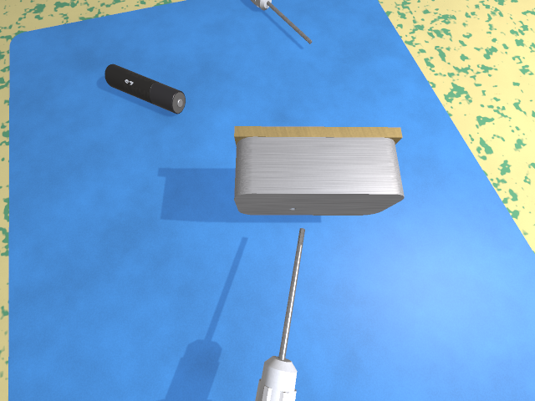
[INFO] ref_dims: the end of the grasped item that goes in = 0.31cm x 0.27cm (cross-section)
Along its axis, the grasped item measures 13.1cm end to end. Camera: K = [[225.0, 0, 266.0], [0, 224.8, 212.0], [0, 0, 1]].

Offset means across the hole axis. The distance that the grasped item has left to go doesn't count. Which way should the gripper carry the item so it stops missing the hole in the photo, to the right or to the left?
It should carry it to the left.

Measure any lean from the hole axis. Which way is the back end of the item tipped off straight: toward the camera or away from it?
The back end is tipped toward the camera.

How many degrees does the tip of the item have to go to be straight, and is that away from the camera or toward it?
9°, toward the camera

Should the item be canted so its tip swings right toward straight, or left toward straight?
Left

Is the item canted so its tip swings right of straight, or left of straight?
Right

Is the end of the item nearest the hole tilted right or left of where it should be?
right
